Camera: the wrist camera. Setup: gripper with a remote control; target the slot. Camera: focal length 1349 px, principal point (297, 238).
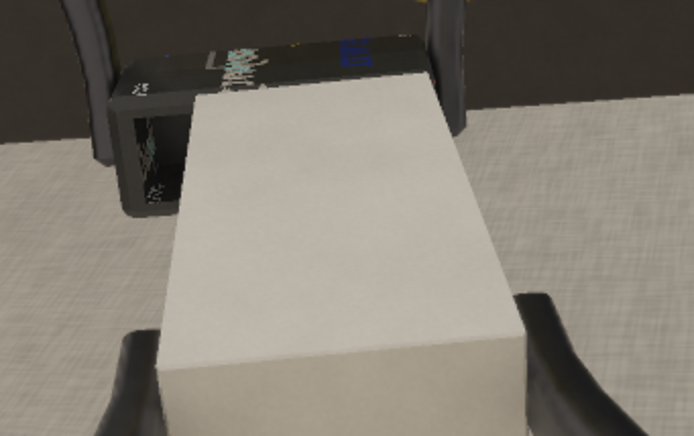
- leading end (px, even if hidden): (315, 124)
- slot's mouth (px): (254, 151)
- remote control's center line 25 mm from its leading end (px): (320, 169)
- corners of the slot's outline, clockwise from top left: (133, 118), (367, 98), (374, 184), (145, 203)
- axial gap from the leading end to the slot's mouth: 1.1 mm
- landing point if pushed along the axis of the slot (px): (315, 122)
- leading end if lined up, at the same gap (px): (254, 153)
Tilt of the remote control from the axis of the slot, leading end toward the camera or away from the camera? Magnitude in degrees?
1° toward
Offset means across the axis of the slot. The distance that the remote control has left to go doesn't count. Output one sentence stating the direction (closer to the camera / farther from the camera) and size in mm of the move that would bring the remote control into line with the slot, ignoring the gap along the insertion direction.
Move it 7.2 mm farther from the camera.
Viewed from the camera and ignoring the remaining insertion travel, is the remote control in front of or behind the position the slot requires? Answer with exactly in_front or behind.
in_front
